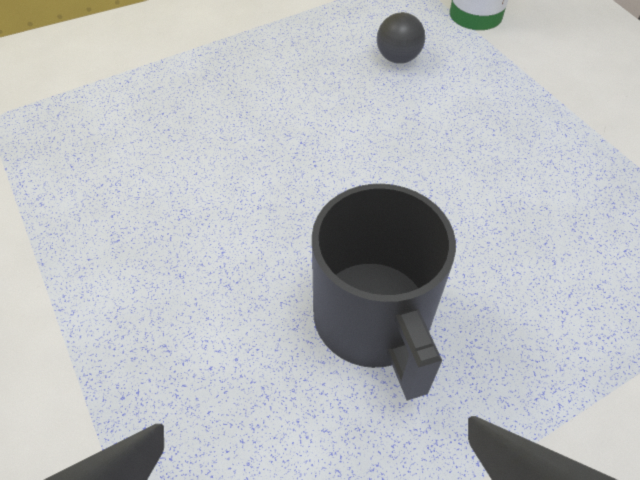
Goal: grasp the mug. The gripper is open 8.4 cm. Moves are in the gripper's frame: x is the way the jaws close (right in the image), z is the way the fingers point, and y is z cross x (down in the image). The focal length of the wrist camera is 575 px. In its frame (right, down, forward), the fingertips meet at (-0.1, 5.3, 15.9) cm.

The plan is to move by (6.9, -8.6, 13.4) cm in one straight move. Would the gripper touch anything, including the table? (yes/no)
no

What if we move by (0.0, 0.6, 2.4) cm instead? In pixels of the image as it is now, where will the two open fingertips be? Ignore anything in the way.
(184, 430) and (447, 424)

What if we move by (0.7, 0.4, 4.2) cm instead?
(214, 405) and (455, 400)
